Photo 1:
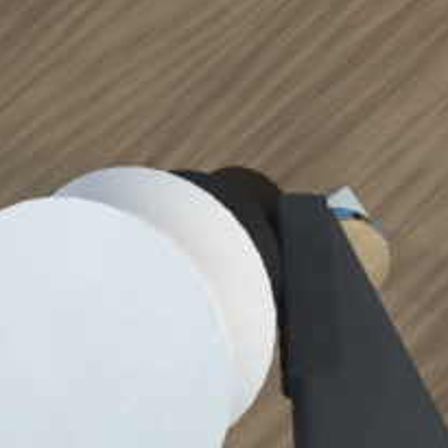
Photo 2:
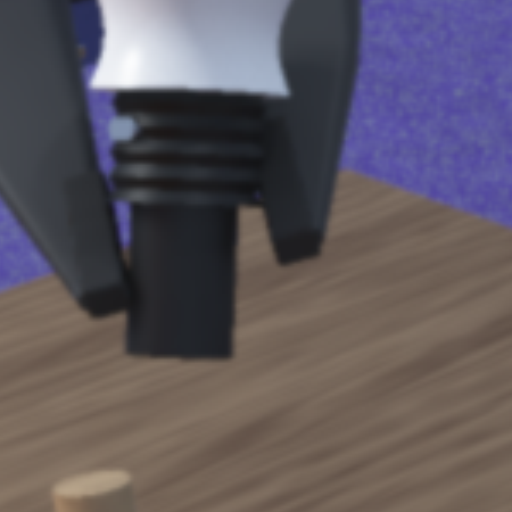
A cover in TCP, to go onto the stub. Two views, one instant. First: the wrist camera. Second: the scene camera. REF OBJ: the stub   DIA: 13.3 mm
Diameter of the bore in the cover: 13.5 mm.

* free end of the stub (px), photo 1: (351, 258)
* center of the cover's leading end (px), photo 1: (238, 222)
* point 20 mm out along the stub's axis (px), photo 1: (355, 266)
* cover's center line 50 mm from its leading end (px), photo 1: (110, 331)
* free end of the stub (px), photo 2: (91, 483)
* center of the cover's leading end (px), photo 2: (178, 356)
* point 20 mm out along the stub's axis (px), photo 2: (72, 368)
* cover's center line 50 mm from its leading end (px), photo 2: (191, 48)
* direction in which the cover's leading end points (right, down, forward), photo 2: [-0.04, 1.00, 0.08]
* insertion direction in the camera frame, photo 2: [0.14, 0.95, 0.28]
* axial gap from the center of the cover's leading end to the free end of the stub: 21 mm
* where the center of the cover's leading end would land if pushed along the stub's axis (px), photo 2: (197, 479)
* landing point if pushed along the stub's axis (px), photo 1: (249, 220)
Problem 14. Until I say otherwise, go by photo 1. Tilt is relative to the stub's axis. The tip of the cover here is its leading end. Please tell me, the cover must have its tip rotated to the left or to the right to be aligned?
To the left.
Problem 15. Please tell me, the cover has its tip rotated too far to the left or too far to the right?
Too far to the right.
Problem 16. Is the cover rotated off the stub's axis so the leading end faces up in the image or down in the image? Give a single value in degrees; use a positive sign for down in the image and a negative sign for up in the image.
-12
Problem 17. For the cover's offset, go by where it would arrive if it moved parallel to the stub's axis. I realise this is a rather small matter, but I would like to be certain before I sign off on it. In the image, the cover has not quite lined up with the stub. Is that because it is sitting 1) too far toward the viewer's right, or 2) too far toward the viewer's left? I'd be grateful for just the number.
2
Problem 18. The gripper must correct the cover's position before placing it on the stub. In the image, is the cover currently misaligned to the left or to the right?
To the left
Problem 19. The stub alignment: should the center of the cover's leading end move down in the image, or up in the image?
down
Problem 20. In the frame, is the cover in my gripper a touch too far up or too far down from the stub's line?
up
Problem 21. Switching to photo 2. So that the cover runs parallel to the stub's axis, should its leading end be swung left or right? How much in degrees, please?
right, 11°
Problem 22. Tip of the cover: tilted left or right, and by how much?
Left by 11°
